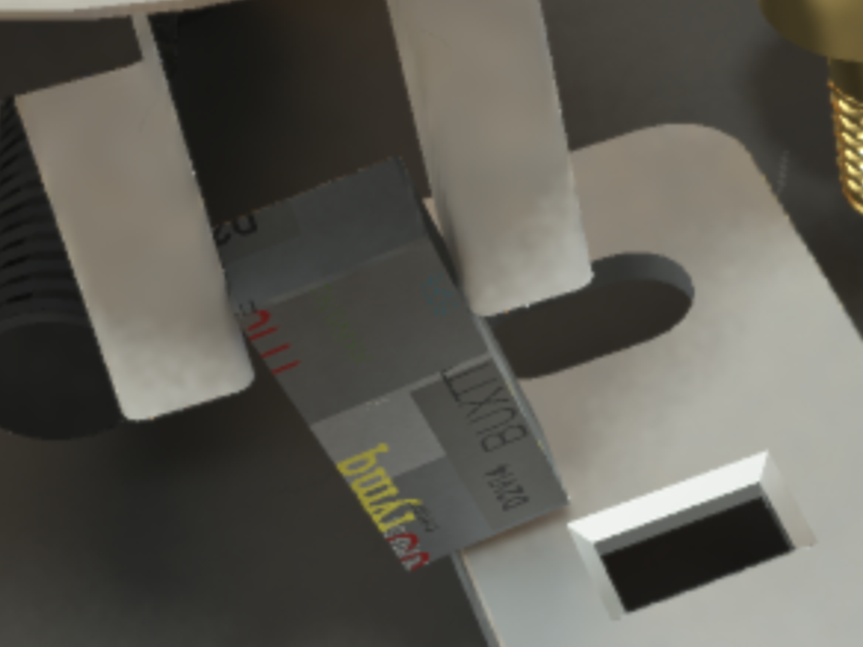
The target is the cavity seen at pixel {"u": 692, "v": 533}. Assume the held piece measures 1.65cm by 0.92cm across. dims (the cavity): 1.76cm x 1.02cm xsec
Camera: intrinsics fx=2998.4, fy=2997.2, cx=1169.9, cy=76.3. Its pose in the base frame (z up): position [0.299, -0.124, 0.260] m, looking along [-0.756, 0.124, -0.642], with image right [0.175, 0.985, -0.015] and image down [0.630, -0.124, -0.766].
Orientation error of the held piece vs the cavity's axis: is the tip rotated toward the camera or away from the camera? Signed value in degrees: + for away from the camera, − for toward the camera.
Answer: 18
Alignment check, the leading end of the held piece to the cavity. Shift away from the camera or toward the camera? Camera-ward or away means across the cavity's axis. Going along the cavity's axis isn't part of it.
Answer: toward
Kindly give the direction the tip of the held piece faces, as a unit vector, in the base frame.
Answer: [-0.31, 0.08, -0.95]
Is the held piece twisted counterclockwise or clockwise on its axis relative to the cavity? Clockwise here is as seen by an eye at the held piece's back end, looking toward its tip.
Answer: clockwise
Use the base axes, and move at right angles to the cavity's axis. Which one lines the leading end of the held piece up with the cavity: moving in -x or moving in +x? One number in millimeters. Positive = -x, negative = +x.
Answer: -5.2
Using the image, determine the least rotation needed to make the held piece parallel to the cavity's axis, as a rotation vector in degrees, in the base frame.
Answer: [-5, -18, 0]
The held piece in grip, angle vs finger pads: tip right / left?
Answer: right
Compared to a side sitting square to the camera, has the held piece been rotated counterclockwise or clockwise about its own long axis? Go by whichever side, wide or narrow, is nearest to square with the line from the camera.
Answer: clockwise
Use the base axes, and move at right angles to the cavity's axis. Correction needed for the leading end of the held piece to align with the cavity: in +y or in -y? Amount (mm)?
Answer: +y, 20.3 mm
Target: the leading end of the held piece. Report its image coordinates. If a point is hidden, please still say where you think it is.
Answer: (476, 499)
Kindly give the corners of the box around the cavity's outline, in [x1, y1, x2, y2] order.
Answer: [589, 468, 794, 601]
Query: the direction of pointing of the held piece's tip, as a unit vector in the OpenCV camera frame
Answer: [0.04, 0.52, 0.86]
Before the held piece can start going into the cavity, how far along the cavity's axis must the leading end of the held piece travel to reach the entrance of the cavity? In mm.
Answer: 3.6 mm
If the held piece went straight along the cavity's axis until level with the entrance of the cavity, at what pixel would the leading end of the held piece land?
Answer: (482, 523)
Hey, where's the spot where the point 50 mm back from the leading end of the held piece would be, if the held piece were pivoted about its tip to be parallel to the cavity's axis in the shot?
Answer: (382, 112)
